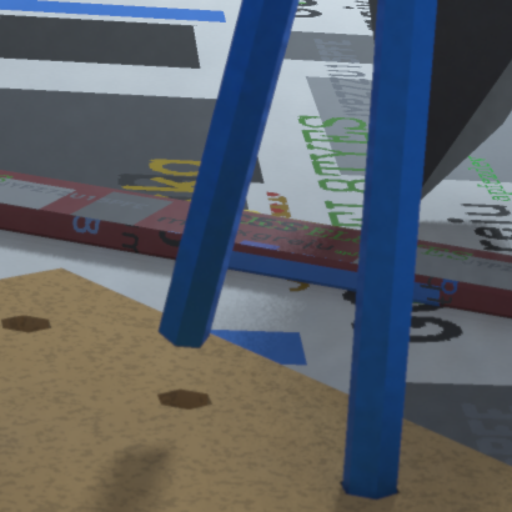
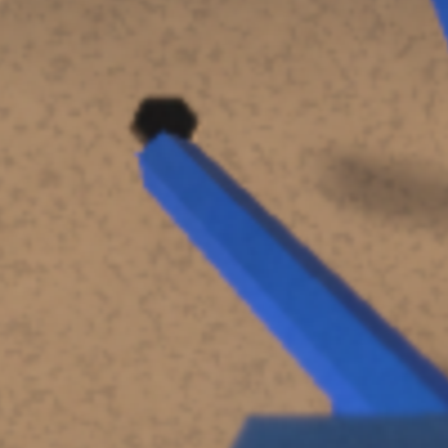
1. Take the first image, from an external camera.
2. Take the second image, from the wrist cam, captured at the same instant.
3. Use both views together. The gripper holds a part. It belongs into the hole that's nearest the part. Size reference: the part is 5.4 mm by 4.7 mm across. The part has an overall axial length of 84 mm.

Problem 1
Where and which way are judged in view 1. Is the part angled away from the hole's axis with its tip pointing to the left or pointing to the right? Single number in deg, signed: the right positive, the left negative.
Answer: -10
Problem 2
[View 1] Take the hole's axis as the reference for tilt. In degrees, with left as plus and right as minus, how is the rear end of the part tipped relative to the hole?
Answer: -10°
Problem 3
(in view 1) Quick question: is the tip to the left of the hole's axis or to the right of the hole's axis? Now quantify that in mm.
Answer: 0 mm
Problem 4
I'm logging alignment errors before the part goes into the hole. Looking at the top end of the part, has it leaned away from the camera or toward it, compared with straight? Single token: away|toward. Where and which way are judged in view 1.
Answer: toward
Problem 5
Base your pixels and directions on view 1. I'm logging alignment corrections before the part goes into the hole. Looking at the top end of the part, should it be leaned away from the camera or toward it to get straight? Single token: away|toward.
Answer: away
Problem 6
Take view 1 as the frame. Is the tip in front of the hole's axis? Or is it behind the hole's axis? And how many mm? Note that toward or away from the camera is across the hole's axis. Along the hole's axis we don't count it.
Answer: 0 mm
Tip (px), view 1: (183, 336)
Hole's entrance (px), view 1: (184, 399)
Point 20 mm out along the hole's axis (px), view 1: (193, 211)
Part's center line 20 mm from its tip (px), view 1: (227, 166)
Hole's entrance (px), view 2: (165, 126)
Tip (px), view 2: (168, 163)
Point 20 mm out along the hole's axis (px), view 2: (159, 226)
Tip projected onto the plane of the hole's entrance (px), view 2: (170, 131)
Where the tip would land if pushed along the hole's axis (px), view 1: (180, 400)
